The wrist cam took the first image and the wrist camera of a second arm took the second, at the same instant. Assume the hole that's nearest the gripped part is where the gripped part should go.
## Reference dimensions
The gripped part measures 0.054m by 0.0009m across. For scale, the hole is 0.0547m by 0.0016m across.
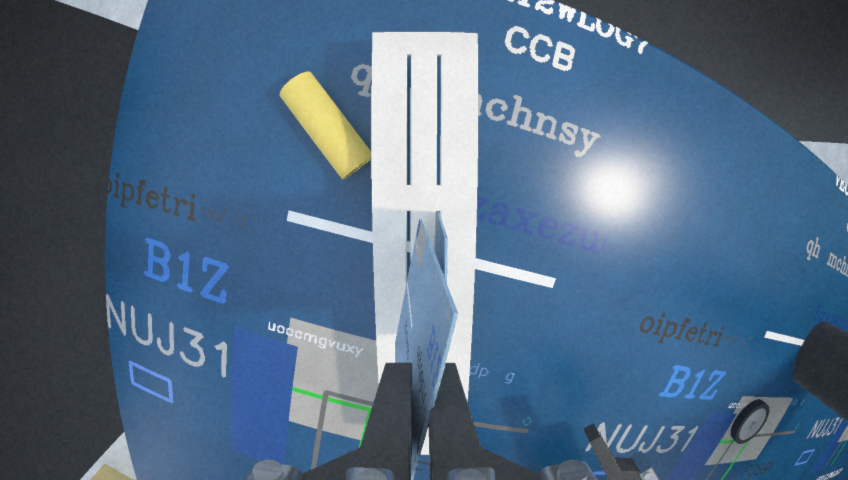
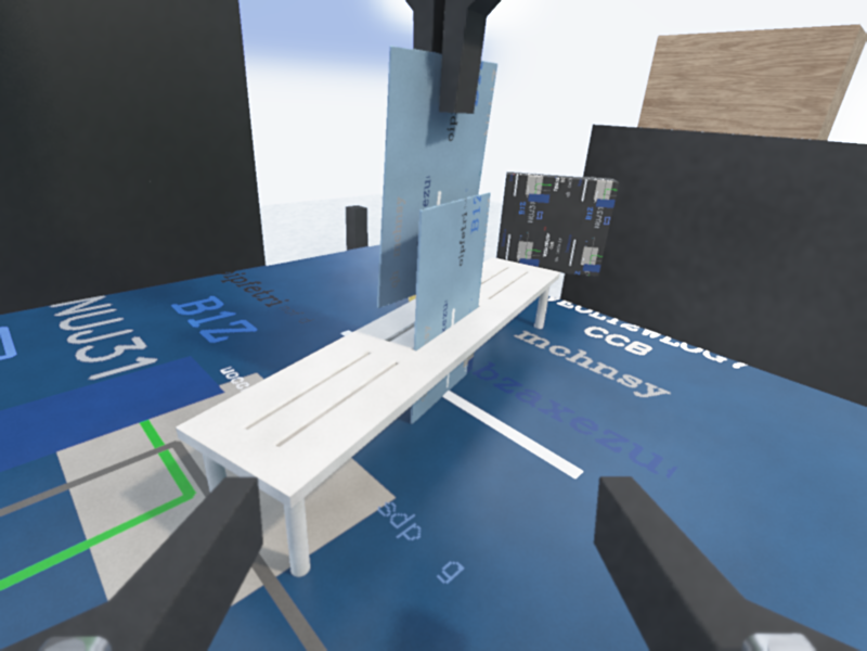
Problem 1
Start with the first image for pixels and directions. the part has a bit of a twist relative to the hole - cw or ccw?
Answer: cw
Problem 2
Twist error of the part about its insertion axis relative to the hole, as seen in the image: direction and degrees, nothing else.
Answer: clockwise 11.0°
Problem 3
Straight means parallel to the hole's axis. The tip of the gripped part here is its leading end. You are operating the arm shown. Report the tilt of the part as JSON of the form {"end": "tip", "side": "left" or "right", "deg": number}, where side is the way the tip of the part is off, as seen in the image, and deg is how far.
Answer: {"end": "tip", "side": "left", "deg": 4.1}
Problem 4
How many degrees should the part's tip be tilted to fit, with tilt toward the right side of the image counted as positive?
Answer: 4.1°
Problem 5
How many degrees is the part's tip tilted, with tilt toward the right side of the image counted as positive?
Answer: -4.1°
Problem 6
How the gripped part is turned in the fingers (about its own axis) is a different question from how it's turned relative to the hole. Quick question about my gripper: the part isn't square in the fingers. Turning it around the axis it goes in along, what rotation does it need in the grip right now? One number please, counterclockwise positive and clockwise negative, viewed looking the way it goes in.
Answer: 11.0°
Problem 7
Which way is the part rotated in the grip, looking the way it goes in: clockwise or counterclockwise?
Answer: clockwise
